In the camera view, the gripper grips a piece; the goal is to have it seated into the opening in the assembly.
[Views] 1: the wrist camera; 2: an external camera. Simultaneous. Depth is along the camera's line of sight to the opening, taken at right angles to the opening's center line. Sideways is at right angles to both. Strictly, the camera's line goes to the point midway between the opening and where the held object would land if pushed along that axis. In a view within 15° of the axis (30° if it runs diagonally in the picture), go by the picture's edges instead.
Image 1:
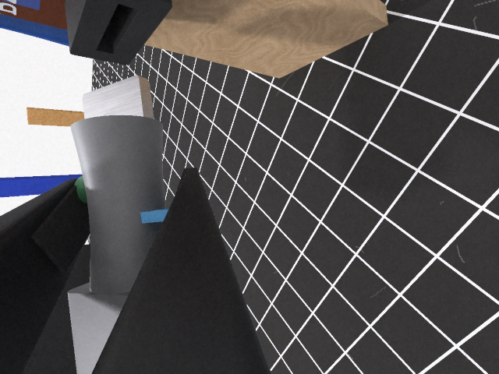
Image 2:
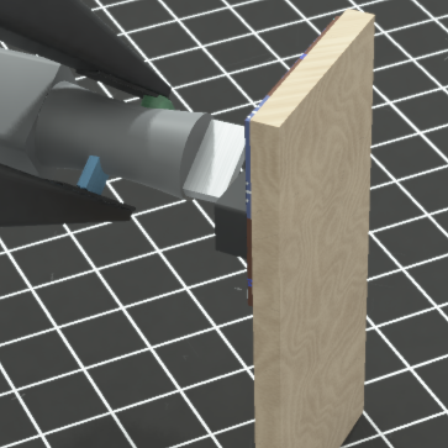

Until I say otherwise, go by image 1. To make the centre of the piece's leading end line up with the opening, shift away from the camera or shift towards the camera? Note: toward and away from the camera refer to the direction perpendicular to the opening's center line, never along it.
towards
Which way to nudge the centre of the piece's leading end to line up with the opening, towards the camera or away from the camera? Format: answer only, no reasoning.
towards
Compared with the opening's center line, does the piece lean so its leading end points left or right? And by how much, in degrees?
1° left
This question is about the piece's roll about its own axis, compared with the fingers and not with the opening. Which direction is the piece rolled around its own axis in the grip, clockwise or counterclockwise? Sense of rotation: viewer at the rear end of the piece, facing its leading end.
counterclockwise
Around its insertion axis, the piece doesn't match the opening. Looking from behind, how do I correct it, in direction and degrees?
Counter-clockwise by 28°
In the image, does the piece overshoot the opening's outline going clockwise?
Yes.
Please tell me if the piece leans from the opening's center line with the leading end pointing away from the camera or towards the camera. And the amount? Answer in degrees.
2° away
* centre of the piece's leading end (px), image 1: (114, 86)
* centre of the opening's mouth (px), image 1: (115, 32)
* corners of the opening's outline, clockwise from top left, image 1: (118, 3), (139, 10), (113, 53), (95, 50)
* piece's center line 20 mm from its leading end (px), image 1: (123, 165)
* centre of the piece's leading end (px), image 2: (238, 166)
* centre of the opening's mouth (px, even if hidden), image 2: (243, 194)
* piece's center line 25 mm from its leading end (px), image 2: (143, 144)
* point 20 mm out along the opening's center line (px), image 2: (166, 173)
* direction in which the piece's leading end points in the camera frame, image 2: [0.92, 0.23, -0.32]
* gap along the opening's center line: 7 mm
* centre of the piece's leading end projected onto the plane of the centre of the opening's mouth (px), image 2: (266, 174)
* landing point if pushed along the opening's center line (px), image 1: (111, 58)
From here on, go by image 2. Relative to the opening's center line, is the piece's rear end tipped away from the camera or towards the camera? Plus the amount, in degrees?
1° towards
